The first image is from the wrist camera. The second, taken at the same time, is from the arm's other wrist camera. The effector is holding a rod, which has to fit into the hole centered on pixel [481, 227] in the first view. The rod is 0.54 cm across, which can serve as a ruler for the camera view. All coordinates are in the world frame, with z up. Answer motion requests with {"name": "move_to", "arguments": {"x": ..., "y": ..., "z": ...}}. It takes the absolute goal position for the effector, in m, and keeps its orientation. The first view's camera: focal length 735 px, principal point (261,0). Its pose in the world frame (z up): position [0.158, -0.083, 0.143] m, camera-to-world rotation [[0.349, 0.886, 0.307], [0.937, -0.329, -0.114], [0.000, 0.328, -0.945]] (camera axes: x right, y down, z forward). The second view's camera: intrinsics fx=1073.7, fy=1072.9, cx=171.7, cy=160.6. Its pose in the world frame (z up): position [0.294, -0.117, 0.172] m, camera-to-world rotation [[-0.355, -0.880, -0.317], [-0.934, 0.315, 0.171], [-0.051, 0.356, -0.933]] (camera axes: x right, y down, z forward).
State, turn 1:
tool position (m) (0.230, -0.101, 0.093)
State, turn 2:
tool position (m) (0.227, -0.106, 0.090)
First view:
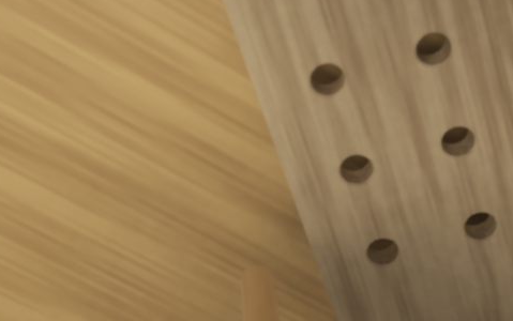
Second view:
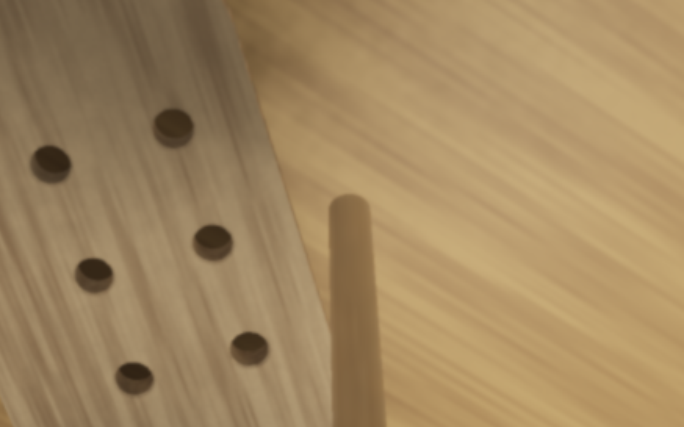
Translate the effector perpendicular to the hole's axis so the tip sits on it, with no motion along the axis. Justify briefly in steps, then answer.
Now at (0.227, -0.106, 0.090)
Move by (0.014, 0.039, 0.000)
x: 0.227 + 0.014 = 0.241
y: -0.106 + 0.039 = -0.067
z: 0.090 + 0.000 = 0.090
Answer: {"name": "move_to", "arguments": {"x": 0.241, "y": -0.067, "z": 0.090}}
